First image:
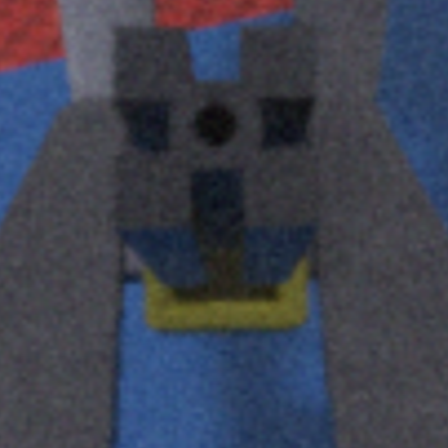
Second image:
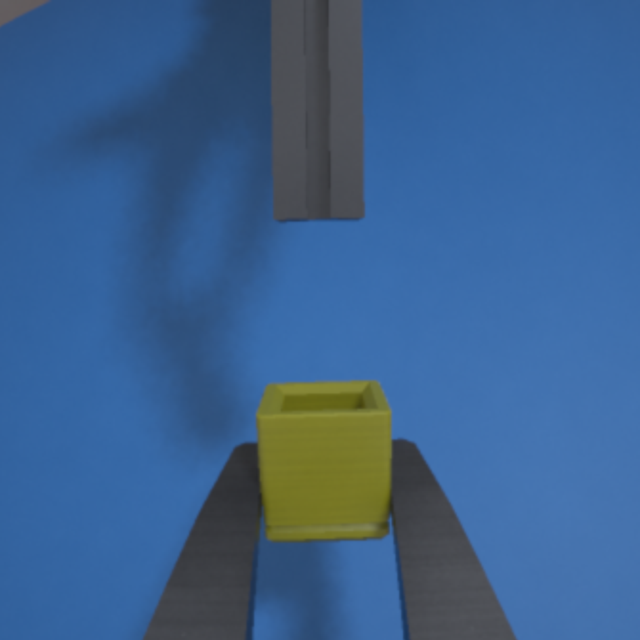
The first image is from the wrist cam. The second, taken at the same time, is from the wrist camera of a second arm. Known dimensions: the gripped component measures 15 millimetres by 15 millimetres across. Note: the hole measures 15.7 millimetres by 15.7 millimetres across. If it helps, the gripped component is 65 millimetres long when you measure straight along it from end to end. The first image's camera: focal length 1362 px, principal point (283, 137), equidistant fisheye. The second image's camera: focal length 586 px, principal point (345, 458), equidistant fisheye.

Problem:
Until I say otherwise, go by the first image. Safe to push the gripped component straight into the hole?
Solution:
Yes. It's lined up and straight, so push it straight in.
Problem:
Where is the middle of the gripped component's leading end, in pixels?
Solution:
(223, 221)
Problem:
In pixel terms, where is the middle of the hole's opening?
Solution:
(224, 247)
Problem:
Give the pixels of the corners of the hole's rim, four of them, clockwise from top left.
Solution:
(169, 194), (277, 192), (280, 300), (171, 302)
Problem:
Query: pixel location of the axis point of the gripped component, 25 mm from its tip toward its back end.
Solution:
(221, 194)
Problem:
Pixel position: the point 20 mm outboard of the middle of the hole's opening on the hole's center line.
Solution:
(224, 232)
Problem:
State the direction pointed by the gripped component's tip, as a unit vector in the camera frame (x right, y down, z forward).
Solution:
[-0.03, 0.17, 0.98]
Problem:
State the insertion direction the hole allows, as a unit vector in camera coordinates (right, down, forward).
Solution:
[-0.04, 0.17, 0.98]
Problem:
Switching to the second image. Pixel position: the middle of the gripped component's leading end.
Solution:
(319, 219)
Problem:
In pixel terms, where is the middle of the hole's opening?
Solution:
(323, 395)
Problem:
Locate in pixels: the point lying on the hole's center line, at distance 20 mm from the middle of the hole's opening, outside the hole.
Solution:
(320, 289)
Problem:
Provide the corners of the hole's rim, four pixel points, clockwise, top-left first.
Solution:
(283, 386), (361, 384), (368, 406), (279, 408)
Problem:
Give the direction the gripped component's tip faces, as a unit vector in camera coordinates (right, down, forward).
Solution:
[0.01, 0.93, 0.36]
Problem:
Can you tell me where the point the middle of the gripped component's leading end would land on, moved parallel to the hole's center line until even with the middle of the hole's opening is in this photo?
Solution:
(323, 395)
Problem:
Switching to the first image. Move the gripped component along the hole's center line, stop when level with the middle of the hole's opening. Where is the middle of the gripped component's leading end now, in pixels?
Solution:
(224, 247)
